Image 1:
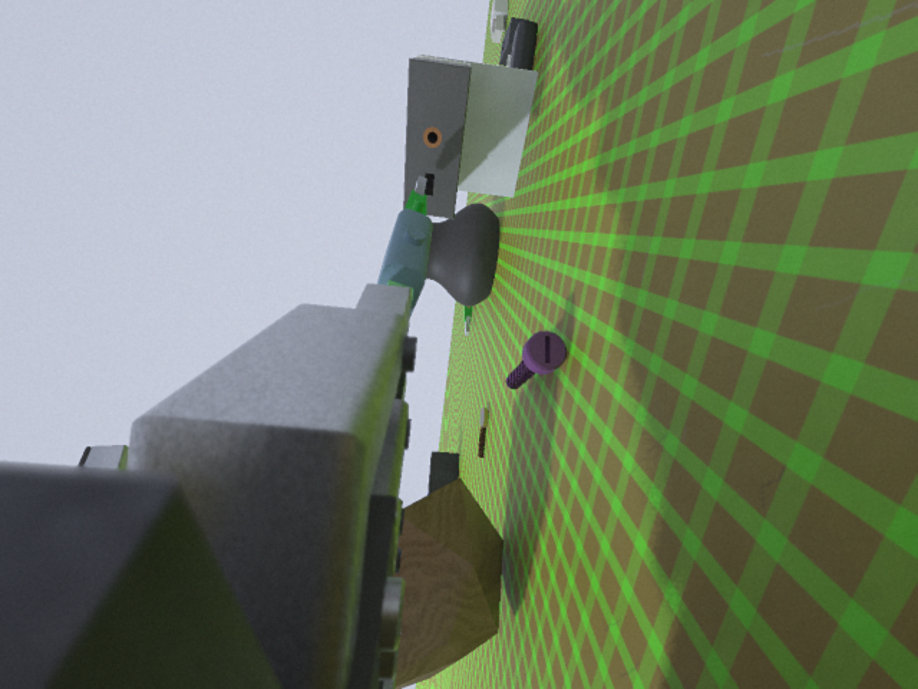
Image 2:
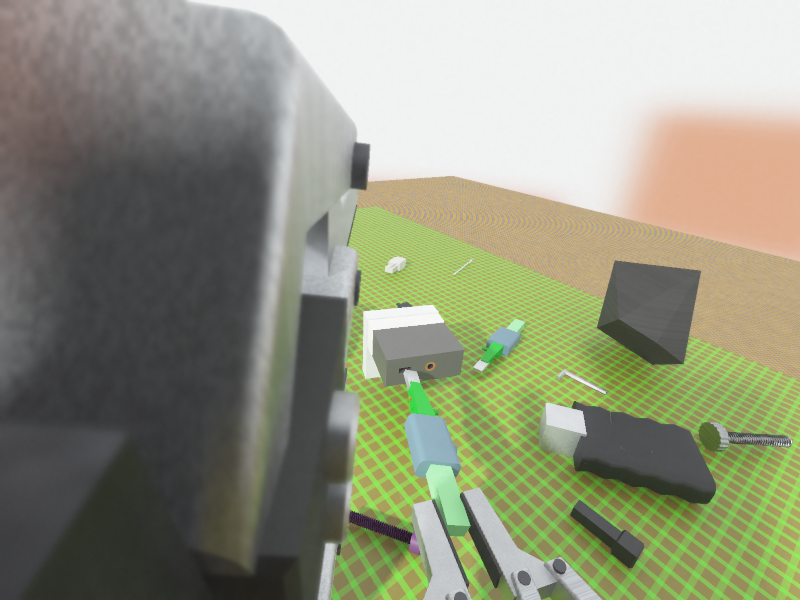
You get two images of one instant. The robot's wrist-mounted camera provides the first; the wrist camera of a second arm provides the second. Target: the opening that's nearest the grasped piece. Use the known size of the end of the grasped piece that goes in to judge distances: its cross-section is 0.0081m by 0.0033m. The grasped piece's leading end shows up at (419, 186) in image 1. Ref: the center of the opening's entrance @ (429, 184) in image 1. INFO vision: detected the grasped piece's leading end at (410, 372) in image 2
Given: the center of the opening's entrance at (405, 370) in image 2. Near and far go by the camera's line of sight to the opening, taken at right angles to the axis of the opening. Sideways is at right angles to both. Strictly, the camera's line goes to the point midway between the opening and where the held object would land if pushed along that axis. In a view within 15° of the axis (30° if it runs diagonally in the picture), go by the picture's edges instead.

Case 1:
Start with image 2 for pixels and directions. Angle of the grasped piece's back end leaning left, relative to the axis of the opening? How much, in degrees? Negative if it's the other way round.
7
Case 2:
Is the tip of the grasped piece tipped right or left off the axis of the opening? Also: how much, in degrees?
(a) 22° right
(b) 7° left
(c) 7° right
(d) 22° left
c
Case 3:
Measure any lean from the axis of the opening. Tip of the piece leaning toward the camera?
No
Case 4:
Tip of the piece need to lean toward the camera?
Yes
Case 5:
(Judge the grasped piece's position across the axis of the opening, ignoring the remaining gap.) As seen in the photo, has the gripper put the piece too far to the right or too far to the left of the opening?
It has put it too far to the right.
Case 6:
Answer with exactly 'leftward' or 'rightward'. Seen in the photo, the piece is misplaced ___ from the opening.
rightward
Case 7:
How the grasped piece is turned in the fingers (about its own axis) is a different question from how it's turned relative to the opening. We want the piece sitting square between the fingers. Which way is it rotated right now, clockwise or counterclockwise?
Right now it's rotated clockwise, by 16°.
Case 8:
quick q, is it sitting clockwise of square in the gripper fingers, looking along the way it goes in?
yes
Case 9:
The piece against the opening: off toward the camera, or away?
toward the camera
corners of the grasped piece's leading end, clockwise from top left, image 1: (419, 175), (426, 178), (420, 196), (413, 193)
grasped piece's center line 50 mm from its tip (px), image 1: (405, 252)
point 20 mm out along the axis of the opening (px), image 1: (425, 198)
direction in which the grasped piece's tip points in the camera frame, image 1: [0.02, -0.70, 0.71]
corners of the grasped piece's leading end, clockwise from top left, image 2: (405, 369), (416, 371), (414, 375), (403, 373)
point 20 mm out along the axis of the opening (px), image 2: (415, 389)
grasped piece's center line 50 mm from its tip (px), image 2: (427, 431)
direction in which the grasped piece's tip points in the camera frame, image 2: [-0.16, -0.46, 0.87]
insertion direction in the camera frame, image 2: [-0.29, -0.45, 0.84]
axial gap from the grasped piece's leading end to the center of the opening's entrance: 7 mm
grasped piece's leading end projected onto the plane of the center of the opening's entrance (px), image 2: (406, 365)
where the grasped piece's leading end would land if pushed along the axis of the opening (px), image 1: (421, 181)
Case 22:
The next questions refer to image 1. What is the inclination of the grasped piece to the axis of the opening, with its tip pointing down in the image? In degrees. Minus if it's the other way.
-8
